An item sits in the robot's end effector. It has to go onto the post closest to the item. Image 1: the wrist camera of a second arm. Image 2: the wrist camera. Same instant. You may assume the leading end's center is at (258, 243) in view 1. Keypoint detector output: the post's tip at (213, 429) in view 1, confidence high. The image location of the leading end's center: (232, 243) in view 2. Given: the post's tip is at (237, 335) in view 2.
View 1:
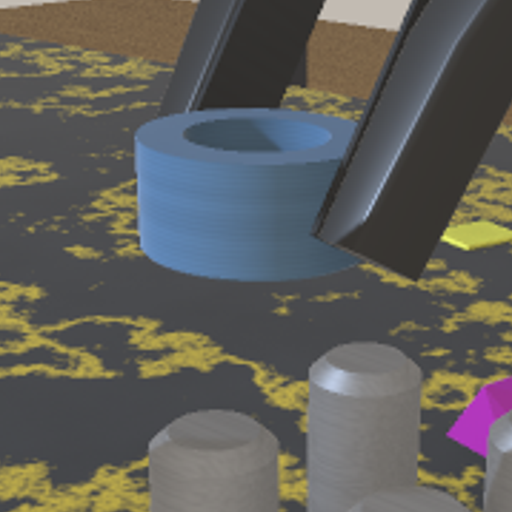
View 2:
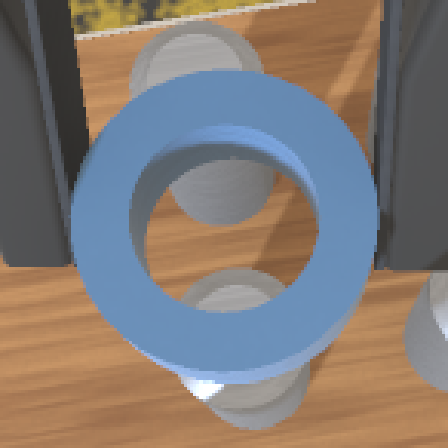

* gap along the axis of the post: 19 mm
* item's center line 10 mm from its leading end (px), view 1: (257, 145)
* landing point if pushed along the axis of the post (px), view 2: (243, 278)
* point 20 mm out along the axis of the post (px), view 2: (224, 308)
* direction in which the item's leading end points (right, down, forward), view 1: [-0.04, 0.91, 0.41]
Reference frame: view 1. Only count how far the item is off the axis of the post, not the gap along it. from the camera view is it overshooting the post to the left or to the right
to the right
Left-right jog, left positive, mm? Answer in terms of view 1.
5 mm
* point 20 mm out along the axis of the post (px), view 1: (209, 247)
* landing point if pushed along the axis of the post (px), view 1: (259, 417)
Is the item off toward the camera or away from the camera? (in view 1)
away from the camera
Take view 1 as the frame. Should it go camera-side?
Yes.
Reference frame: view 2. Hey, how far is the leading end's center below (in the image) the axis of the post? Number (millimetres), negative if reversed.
-5
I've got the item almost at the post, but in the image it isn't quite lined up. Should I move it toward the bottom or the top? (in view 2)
bottom
